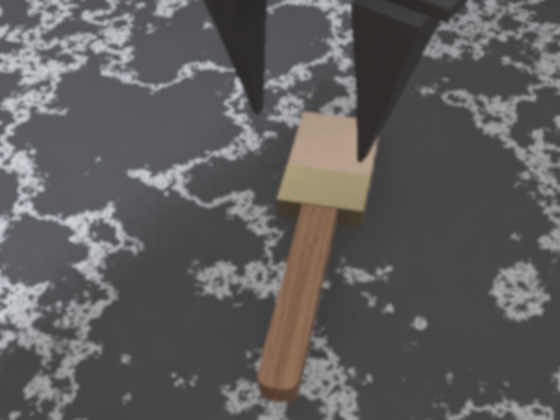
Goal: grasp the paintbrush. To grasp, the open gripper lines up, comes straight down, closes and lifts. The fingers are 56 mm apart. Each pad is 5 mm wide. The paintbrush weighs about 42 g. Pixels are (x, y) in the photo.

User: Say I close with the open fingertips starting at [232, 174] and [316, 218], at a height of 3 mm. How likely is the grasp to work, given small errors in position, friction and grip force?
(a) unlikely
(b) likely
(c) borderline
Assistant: a
